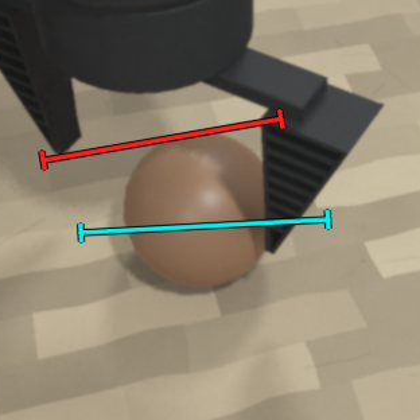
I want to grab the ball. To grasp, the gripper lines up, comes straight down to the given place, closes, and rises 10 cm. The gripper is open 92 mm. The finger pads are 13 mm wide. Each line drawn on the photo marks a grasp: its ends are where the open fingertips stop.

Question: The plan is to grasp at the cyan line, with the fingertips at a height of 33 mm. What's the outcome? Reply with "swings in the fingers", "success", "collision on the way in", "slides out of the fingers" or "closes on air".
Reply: success
